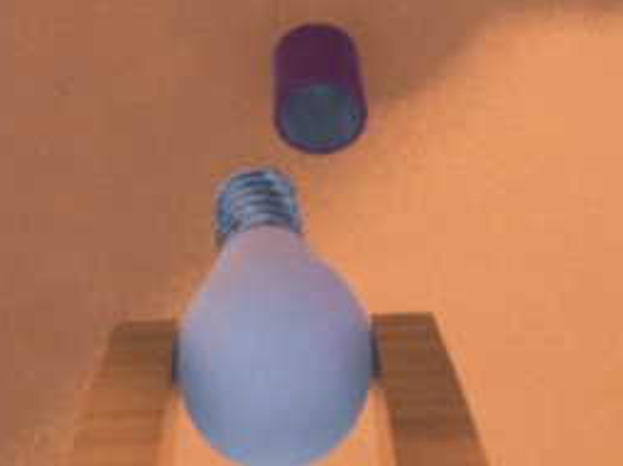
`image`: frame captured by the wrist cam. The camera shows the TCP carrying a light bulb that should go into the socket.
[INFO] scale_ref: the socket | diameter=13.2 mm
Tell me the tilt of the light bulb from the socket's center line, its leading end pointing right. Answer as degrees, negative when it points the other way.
-6
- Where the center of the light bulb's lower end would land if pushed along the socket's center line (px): (255, 95)
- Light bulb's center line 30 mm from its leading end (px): (279, 384)
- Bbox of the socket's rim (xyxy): [281, 84, 360, 150]
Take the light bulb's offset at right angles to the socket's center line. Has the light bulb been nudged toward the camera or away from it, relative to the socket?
Toward it
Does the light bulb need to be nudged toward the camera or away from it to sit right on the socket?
Away from it
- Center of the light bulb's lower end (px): (254, 197)
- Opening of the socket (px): (320, 117)
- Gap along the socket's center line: 23.4 mm
